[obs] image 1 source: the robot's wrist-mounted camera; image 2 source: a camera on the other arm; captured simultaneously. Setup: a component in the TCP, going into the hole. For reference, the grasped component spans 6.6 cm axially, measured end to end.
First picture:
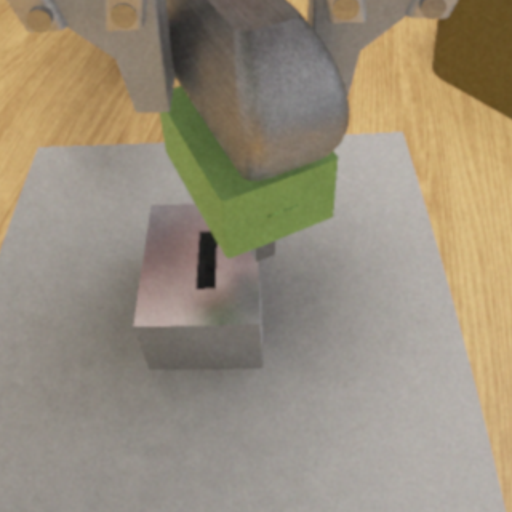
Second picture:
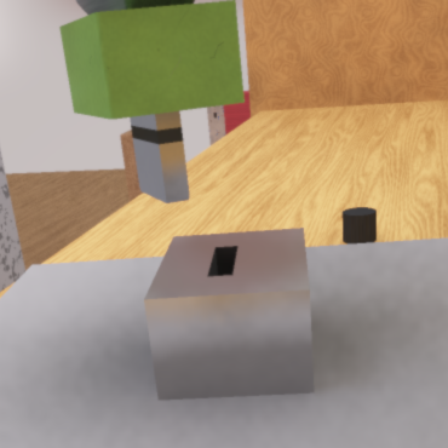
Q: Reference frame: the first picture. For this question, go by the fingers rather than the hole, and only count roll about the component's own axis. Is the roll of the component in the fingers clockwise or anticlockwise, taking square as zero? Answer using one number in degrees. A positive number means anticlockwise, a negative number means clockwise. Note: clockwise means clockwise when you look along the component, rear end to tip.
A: 25

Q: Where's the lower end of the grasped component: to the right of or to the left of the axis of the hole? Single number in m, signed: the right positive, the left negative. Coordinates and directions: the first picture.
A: 0.0110

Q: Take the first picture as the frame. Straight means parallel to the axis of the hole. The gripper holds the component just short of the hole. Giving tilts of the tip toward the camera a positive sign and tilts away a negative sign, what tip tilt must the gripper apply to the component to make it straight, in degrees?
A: +3°

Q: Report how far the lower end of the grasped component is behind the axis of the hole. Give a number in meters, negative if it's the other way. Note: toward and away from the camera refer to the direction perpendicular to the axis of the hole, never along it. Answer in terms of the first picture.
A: -0.0045

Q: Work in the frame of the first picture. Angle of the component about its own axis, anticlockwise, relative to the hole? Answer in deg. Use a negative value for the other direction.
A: 25
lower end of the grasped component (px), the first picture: (247, 231)
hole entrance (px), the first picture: (207, 259)
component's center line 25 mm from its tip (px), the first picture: (243, 156)
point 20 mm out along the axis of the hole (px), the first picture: (198, 205)
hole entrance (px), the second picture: (223, 260)
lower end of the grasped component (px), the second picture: (164, 195)
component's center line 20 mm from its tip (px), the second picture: (150, 93)
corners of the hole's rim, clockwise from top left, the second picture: (215, 247), (238, 245), (232, 275), (207, 276)
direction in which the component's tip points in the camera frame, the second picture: [0.10, 0.92, 0.38]
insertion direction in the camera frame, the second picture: [0.09, 0.90, 0.42]
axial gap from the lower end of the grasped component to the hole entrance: 0.0137 m
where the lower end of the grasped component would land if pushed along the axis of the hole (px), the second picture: (171, 259)
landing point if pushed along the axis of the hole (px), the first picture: (250, 267)

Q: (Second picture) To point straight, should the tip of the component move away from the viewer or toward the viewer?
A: away

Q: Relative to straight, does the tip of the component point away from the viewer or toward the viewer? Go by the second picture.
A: toward
